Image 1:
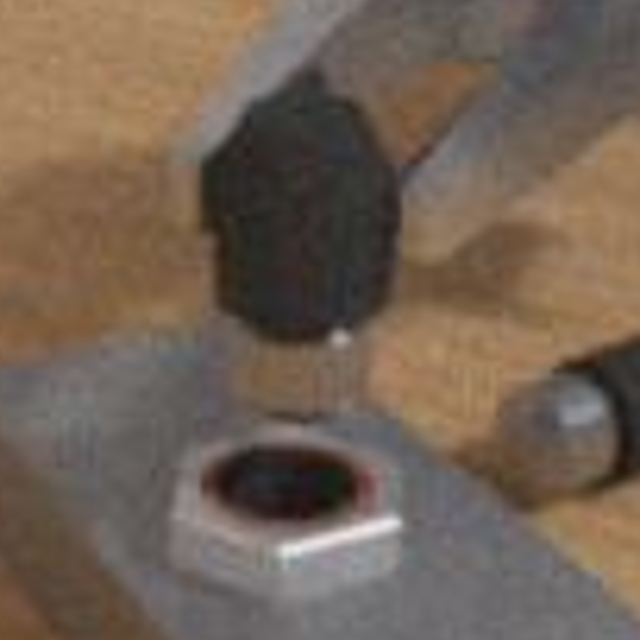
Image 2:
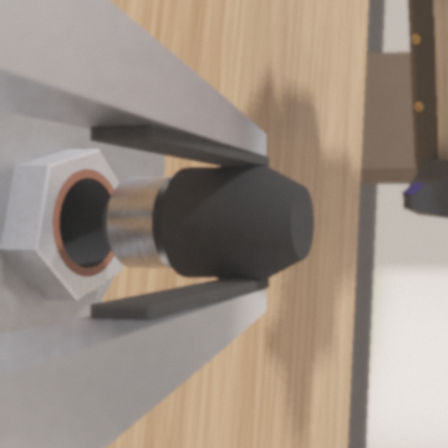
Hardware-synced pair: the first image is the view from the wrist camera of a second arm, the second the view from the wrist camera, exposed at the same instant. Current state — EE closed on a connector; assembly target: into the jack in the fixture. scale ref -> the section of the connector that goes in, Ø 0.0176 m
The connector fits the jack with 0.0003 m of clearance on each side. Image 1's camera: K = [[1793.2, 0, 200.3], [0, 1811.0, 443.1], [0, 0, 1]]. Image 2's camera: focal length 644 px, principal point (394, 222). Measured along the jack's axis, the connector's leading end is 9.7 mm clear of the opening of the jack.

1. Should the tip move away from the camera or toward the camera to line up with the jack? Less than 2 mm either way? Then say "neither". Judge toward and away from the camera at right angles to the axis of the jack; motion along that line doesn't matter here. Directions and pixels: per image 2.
Away

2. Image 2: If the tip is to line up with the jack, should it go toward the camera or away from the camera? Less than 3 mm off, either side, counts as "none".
Away

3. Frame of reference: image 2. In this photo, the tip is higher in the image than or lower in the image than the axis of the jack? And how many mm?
Higher, 0.1 mm
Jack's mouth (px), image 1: (287, 483)
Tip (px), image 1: (299, 399)
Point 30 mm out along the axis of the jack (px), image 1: (290, 255)
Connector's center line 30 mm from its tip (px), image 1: (303, 164)
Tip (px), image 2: (122, 222)
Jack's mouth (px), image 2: (89, 222)
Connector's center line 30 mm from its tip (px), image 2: (269, 222)
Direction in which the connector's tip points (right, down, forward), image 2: [-0.99, 0.00, 0.17]
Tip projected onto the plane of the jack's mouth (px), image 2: (77, 222)
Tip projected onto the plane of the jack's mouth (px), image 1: (298, 469)

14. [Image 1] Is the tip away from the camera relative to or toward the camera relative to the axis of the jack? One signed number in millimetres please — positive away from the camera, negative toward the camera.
3.7
